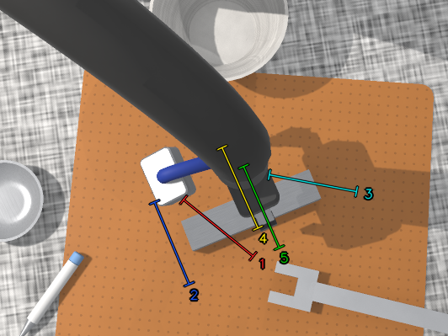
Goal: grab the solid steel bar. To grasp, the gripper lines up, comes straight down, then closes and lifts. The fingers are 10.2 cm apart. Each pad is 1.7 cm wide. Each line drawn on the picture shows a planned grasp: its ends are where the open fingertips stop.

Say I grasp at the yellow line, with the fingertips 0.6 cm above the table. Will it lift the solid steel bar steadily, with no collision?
Yes
